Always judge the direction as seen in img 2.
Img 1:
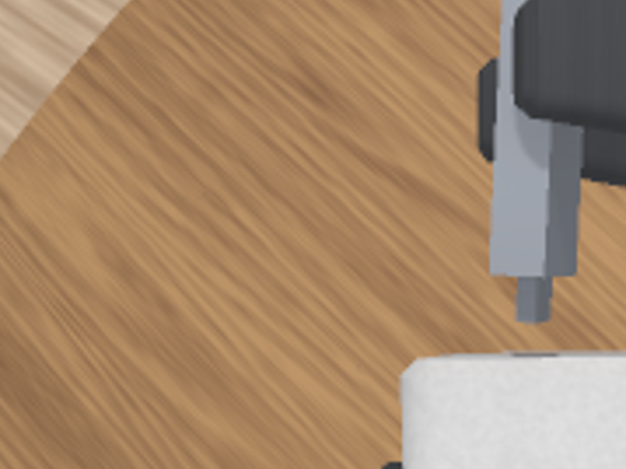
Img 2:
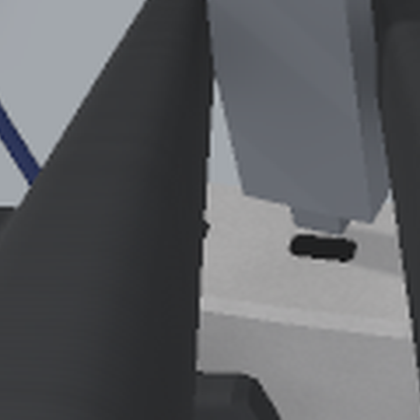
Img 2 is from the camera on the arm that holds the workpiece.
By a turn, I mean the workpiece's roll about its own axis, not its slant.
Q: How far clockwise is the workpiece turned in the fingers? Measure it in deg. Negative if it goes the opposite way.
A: 27
